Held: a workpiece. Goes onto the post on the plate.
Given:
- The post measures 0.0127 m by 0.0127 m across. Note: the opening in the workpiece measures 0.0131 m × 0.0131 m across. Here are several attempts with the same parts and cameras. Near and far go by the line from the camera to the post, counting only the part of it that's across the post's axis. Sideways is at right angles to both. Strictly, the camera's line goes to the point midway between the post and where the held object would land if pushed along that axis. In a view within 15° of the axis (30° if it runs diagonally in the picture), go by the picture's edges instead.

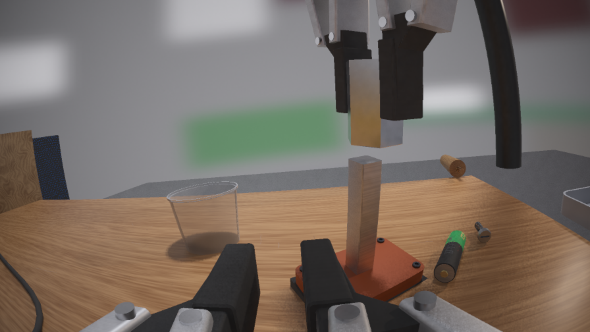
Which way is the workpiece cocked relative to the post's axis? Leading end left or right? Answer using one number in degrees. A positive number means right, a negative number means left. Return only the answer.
0
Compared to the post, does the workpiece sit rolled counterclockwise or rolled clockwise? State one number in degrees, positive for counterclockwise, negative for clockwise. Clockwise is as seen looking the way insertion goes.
0
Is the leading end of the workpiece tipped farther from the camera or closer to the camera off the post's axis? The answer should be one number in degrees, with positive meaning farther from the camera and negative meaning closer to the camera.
+1
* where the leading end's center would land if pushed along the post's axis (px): (373, 158)
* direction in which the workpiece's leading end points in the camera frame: [0.06, 0.95, 0.32]
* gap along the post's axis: 8.8 mm

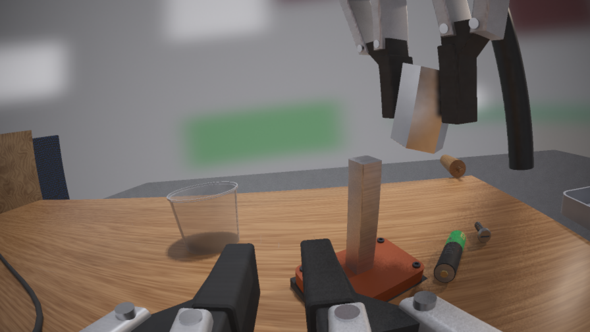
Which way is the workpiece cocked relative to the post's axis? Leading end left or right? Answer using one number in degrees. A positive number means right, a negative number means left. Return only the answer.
-9
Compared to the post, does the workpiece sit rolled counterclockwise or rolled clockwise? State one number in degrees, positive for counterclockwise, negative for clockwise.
+18
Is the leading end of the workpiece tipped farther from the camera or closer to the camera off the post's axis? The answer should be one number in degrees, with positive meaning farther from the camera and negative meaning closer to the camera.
+5
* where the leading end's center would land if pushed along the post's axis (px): (416, 156)
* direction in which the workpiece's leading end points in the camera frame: [-0.08, 0.90, 0.42]
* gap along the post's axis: 7.0 mm

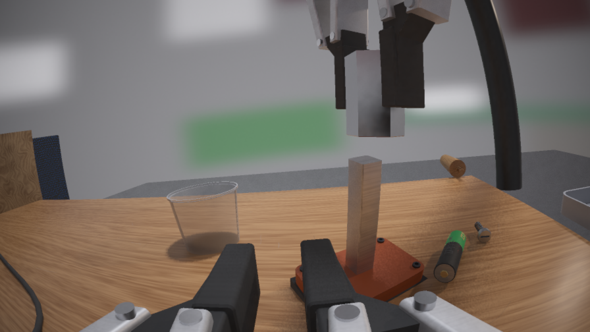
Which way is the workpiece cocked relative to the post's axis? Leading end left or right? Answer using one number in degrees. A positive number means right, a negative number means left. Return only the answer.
+1
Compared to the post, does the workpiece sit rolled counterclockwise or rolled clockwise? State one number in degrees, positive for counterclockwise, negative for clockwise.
+17
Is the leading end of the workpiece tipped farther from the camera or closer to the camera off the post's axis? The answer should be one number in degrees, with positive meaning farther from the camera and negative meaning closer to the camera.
-7
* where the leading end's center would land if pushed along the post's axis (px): (374, 158)
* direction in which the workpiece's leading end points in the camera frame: [0.03, 0.98, 0.19]
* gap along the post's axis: 12.0 mm

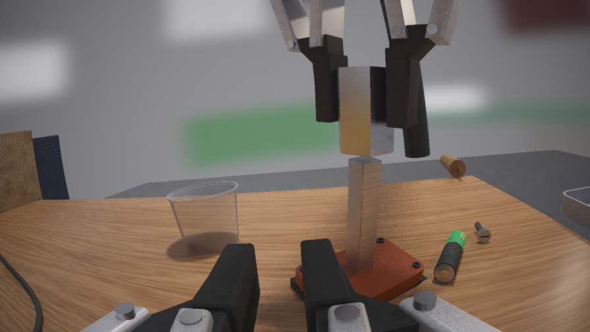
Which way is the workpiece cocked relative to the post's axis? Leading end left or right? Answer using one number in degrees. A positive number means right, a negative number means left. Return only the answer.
0
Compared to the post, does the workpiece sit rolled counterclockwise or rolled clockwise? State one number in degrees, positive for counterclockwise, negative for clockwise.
0
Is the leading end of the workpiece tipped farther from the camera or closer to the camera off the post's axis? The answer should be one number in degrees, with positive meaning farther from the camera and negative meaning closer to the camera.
0
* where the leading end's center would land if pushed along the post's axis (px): (364, 159)
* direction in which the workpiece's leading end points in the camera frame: [0.05, 0.95, 0.30]
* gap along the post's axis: 5.1 mm

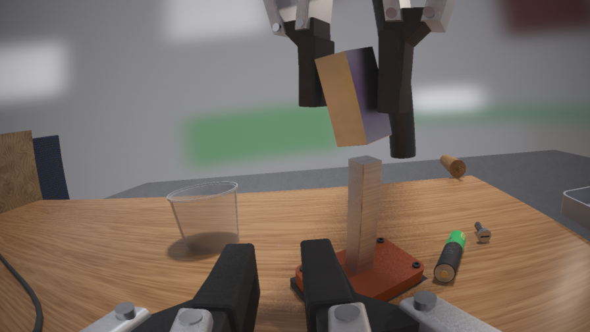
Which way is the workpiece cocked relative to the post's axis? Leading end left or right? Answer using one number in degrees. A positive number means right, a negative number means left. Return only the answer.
+12
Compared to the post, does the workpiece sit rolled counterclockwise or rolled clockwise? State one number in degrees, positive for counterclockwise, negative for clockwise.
-1
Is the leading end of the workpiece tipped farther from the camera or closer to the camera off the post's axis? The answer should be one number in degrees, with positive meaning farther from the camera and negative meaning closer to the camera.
+4
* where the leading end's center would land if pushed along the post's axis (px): (362, 162)
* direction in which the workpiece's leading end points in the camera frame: [0.27, 0.92, 0.30]
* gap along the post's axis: 12.4 mm

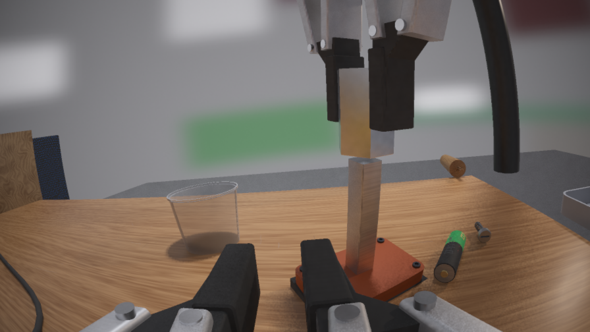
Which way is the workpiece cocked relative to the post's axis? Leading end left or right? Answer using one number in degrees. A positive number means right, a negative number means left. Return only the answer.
0
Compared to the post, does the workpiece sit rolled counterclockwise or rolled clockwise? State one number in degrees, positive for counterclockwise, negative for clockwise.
0
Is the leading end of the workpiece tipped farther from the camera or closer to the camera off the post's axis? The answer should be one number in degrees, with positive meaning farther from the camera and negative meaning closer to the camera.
0
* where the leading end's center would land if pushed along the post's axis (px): (365, 159)
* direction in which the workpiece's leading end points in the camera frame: [0.05, 0.95, 0.30]
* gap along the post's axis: 4.5 mm

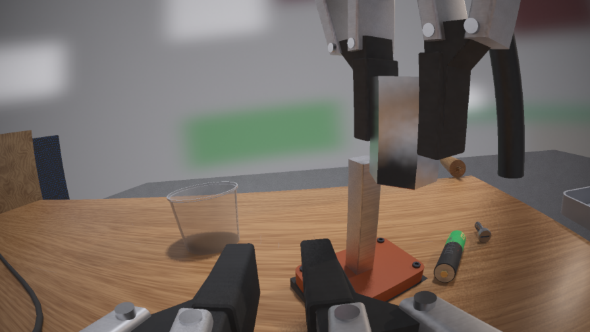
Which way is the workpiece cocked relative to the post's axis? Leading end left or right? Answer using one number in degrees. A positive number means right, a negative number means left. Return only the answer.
0
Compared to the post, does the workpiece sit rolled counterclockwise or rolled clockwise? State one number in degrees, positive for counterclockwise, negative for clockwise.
+2
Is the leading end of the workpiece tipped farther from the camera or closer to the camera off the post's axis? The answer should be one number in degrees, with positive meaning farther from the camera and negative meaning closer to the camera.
0
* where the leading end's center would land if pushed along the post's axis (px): (402, 177)
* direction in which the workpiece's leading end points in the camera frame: [0.05, 0.95, 0.30]
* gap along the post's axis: 0.1 mm
